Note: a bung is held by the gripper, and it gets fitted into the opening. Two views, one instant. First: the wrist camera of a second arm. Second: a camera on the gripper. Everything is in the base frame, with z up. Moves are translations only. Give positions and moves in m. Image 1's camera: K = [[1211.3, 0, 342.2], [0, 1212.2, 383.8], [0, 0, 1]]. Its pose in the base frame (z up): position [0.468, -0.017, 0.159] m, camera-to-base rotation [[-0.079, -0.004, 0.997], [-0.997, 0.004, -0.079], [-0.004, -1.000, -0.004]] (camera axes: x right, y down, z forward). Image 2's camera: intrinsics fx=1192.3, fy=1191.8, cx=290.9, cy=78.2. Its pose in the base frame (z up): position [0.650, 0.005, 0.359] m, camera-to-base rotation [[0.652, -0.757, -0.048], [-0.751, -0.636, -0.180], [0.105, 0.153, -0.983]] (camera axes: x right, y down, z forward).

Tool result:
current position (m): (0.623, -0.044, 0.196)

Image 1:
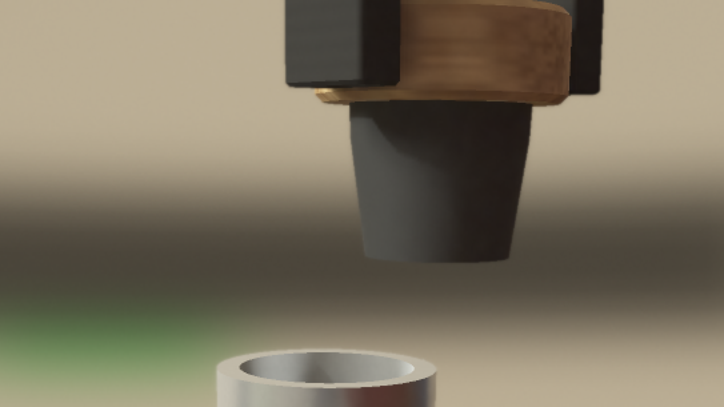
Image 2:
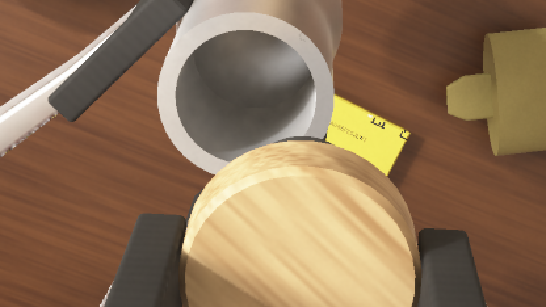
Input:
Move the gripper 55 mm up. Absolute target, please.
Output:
(0.623, -0.044, 0.251)
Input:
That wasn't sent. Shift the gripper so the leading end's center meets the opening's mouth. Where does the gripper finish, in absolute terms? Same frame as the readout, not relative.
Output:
(0.628, -0.030, 0.181)
